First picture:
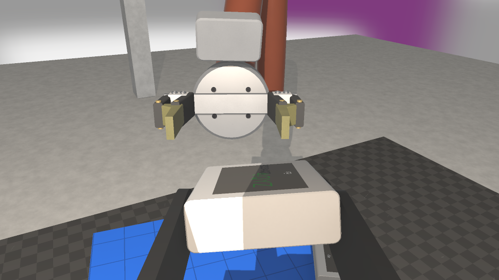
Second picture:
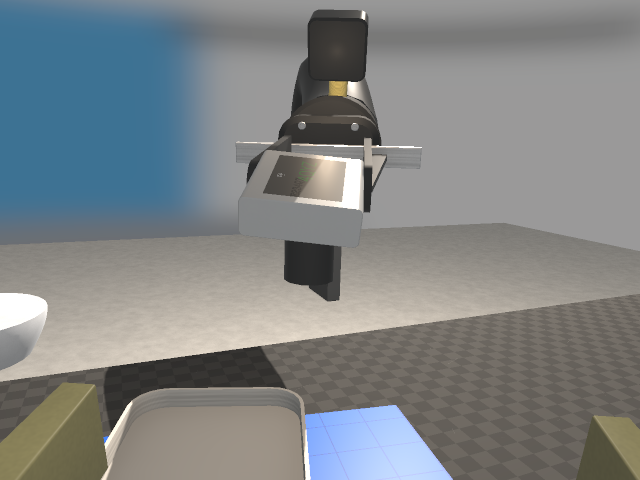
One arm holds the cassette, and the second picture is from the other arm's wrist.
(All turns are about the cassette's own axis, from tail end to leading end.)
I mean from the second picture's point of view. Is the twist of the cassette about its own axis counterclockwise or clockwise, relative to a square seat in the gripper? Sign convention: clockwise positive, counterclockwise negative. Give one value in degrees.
+5
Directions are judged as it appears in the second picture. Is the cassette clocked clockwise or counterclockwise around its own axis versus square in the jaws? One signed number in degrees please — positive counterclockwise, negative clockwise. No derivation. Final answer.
-5
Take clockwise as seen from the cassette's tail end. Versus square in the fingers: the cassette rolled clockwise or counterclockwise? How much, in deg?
counterclockwise, 5°
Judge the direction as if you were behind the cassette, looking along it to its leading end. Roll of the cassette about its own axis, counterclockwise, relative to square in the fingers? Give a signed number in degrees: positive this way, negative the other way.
+5
